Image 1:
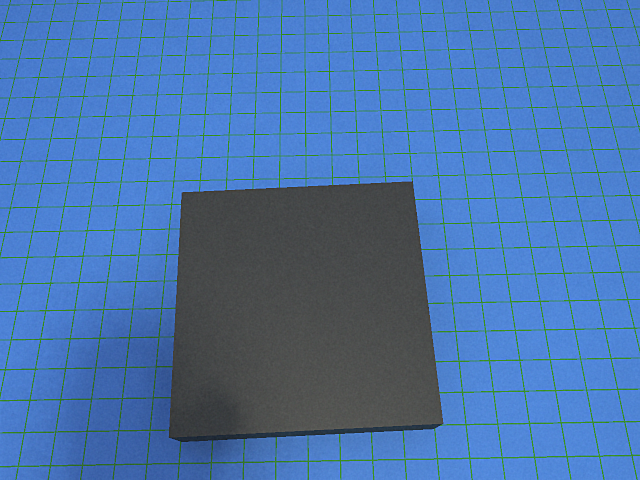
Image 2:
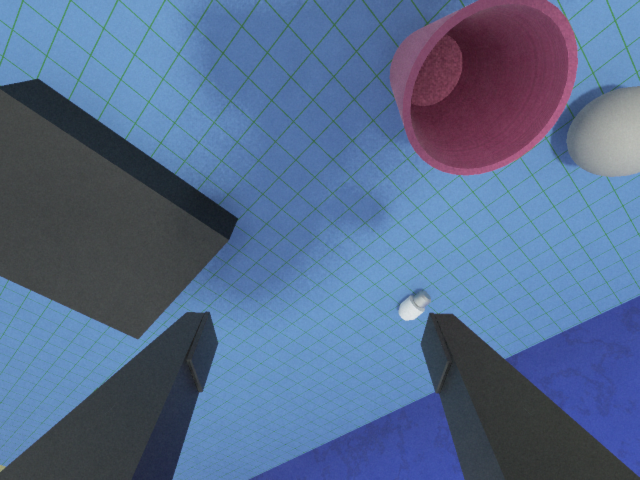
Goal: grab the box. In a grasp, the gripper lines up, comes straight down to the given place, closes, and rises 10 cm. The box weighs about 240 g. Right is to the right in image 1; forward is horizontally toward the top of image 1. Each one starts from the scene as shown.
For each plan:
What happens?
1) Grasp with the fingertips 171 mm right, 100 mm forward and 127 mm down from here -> The fingers miss it, and close on air.
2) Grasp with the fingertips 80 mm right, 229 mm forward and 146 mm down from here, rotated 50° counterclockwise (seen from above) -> A finger hits the box on the way in.
